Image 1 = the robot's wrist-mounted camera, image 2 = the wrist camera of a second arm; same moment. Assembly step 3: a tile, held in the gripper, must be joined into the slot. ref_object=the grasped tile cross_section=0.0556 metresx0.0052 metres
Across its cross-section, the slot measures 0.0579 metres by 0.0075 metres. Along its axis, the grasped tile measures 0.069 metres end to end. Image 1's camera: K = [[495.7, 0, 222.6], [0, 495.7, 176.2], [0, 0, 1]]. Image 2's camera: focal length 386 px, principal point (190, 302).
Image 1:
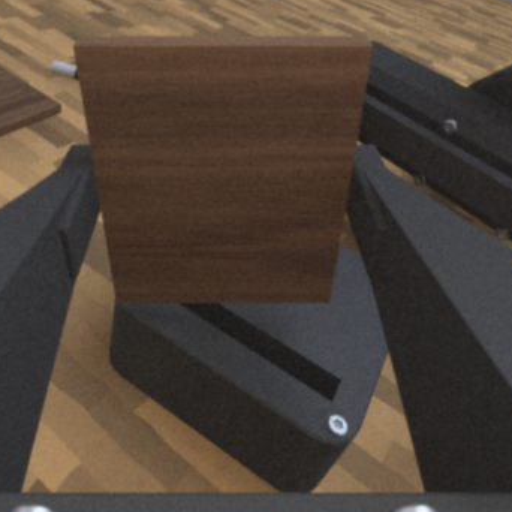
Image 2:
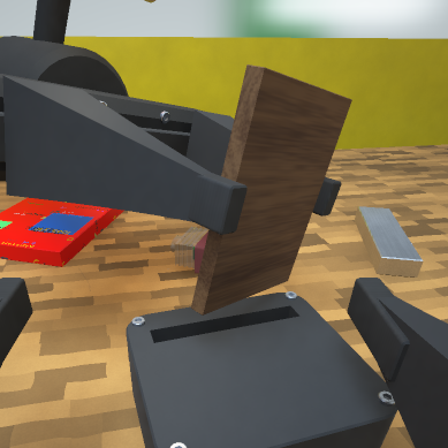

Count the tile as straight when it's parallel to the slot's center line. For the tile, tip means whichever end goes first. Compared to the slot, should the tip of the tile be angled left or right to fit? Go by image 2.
Right.
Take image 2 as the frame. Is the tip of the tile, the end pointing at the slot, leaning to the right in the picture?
No
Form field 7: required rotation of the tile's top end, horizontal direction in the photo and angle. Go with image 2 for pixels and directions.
Left, 10.1°
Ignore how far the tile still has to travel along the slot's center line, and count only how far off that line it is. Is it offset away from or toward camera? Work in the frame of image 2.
Away
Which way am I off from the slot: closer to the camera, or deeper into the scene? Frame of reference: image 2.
Deeper into the scene.
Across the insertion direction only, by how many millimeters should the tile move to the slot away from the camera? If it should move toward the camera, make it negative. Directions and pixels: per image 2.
-5 mm
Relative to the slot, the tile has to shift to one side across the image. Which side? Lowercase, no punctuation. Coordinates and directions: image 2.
left
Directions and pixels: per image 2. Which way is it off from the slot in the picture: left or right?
Right
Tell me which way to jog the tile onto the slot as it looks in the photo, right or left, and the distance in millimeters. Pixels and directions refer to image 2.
Left, 6 millimeters
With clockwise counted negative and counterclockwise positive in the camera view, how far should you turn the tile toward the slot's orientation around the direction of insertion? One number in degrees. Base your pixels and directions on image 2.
-30.3°
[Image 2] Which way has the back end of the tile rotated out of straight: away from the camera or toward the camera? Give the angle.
Away from the camera, 7.1°
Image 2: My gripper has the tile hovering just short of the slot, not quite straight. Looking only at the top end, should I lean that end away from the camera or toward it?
Toward the camera.
